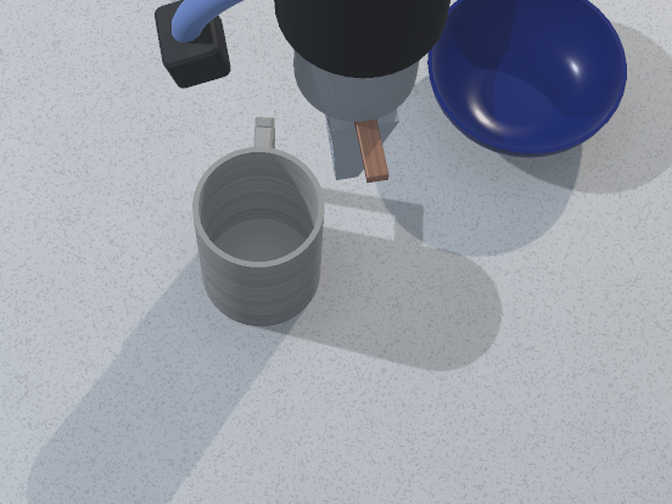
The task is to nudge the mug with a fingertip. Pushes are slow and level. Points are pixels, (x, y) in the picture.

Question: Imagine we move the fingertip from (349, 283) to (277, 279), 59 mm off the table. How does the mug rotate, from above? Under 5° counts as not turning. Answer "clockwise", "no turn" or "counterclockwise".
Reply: clockwise
